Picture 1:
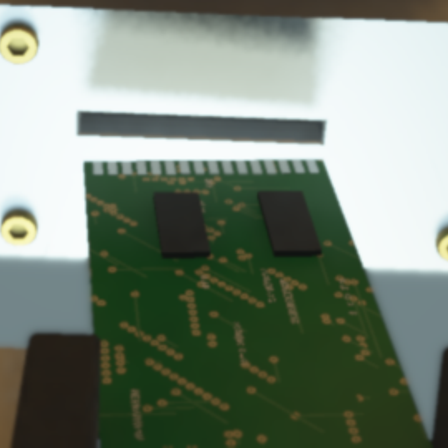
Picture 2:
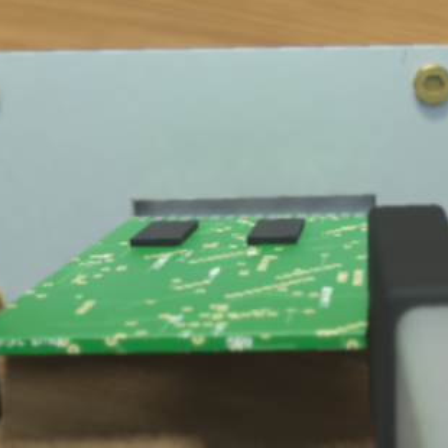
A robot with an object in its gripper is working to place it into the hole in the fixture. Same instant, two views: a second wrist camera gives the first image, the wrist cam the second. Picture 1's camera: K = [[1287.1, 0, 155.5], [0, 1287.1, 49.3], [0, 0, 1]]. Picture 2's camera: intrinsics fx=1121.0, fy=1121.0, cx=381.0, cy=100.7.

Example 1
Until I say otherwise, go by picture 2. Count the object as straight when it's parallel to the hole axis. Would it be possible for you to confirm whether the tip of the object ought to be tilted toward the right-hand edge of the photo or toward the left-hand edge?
It ought to be tilted toward the left-hand edge.
